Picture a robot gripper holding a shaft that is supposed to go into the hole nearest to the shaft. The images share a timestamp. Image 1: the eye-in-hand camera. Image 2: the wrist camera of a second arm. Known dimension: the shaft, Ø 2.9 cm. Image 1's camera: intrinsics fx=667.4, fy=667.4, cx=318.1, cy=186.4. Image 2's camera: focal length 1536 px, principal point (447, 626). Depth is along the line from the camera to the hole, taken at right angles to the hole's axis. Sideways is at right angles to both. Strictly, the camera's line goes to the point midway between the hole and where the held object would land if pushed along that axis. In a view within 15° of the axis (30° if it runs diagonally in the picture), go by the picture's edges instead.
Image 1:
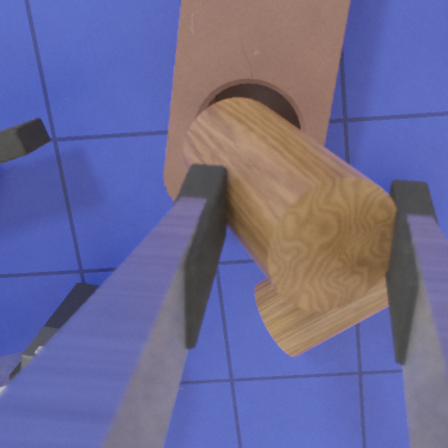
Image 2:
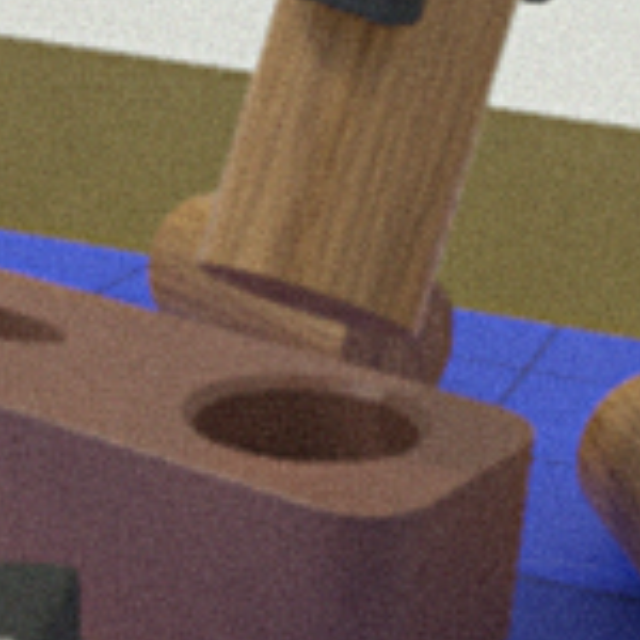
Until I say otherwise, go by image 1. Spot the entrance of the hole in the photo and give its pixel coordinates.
(250, 135)
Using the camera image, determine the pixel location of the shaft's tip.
(235, 149)
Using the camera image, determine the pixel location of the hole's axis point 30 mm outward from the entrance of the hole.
(237, 164)
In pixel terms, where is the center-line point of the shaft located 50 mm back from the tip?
(311, 222)
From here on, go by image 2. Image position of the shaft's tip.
(307, 302)
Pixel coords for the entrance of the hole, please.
(308, 415)
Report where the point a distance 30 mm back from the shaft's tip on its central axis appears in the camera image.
(377, 70)
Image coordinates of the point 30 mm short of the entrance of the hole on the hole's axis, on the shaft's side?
(321, 186)
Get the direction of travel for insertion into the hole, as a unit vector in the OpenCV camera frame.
[-0.10, 0.88, 0.46]
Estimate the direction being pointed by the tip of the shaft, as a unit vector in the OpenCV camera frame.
[-0.30, 0.95, 0.06]
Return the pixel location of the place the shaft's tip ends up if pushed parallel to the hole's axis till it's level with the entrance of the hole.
(300, 420)
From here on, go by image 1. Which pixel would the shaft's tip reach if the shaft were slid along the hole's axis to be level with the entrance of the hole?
(242, 135)
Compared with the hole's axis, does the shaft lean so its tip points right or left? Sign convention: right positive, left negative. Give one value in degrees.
-25.0
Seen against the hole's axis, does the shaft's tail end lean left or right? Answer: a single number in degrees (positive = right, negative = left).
25.0
